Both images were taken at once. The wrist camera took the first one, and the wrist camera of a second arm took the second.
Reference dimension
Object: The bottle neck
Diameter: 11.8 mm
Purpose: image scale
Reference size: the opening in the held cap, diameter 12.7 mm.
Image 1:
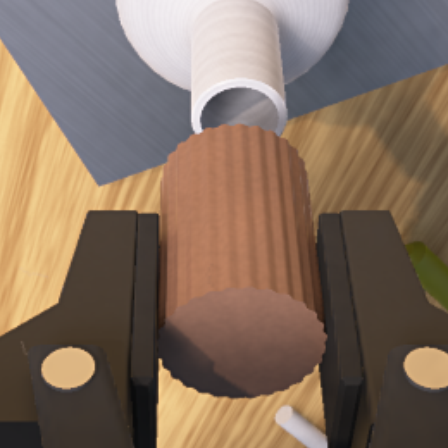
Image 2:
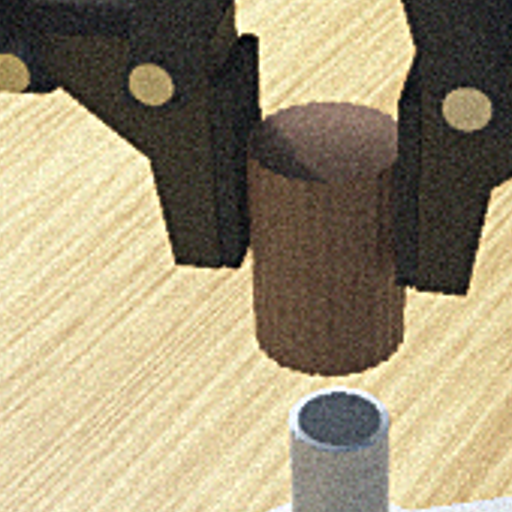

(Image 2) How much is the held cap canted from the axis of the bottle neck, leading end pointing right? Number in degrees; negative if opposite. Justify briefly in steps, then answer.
Leading end at (329, 330)
20 mm back along its center line: (327, 178)
If it were straight, that would be at (327, 178)
The difference has a component of 0.1 px right
At about 9.58 px/mm, that's 0.1 / 9.58 = 0.0 mm
Its back end leans asin(0.0 / 20) = 0° that way
Final answer: 0
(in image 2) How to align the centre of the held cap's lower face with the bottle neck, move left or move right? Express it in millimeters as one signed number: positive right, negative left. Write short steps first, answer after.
Leading end at (329, 330), bottle neck at (339, 418)
Gap along the axis ≈ 12.3 mm
Pushed straight on, it lands at (330, 415)
Its miss has a component of 8.2 px left
Scale that way ≈ 8.68 px/mm
Offset = 8.2 / 8.68 = 0.9 mm
Final answer: 0.9
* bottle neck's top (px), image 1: (239, 119)
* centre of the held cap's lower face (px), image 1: (234, 182)
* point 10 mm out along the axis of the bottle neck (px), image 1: (242, 172)
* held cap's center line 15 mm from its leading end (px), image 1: (238, 276)
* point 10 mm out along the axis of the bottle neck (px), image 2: (338, 349)
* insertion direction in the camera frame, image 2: [0.07, 0.82, 0.57]
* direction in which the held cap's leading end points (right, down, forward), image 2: [0.07, 0.82, 0.57]
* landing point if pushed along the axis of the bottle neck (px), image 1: (231, 117)
